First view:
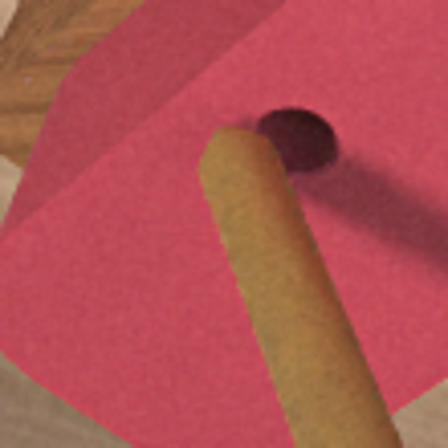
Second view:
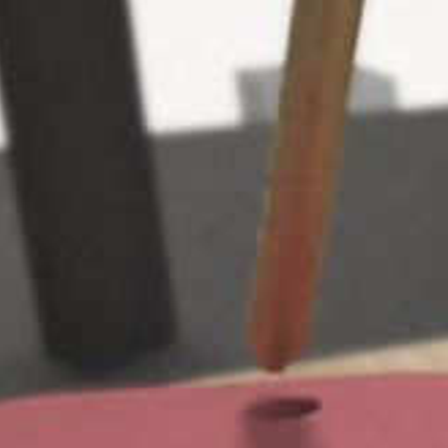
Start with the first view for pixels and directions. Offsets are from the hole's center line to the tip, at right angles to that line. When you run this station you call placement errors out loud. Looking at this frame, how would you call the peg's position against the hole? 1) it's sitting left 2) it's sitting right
1

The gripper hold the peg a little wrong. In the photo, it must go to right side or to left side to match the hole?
Right side

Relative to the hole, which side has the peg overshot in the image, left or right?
Left

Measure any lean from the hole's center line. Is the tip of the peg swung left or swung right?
It's swung left.

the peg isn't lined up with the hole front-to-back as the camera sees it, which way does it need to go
back, away from the camera

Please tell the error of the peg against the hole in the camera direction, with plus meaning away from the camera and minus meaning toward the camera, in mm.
-1 mm

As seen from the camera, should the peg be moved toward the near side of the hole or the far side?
far

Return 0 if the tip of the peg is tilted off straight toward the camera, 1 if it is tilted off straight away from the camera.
1
